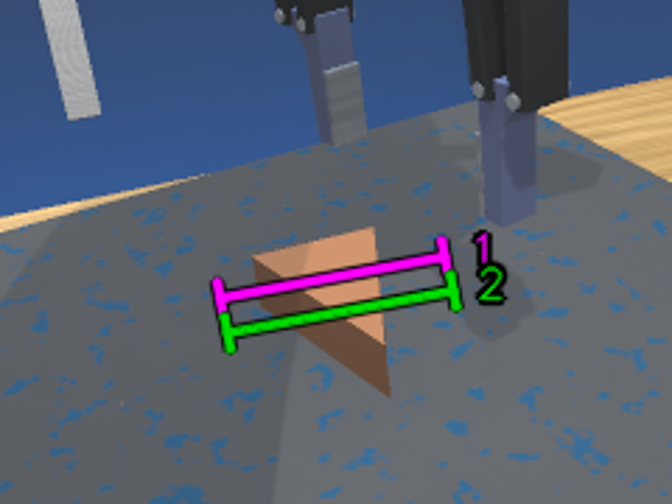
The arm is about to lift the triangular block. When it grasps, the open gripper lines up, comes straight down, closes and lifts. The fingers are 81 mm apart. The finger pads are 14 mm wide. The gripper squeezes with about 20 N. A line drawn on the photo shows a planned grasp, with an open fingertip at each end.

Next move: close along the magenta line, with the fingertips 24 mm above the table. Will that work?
No
